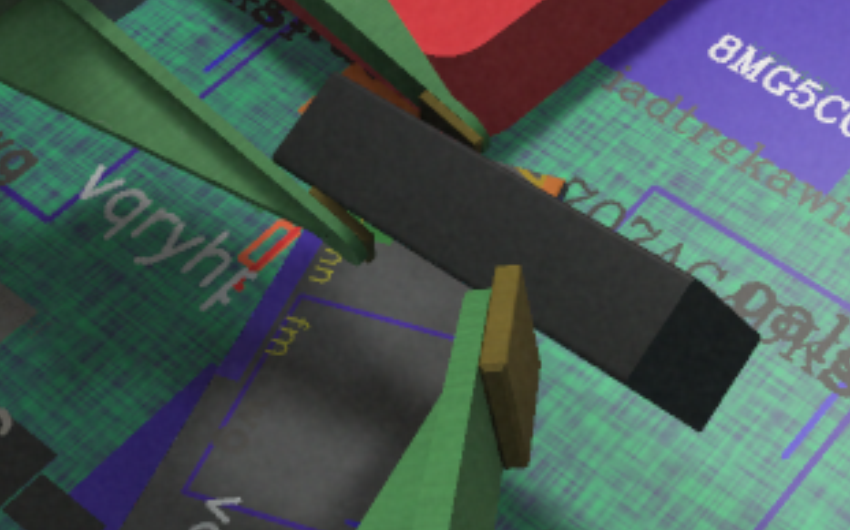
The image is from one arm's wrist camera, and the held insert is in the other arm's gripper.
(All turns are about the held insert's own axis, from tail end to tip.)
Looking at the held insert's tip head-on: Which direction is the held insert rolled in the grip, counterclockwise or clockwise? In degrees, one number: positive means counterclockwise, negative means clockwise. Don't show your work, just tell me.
19
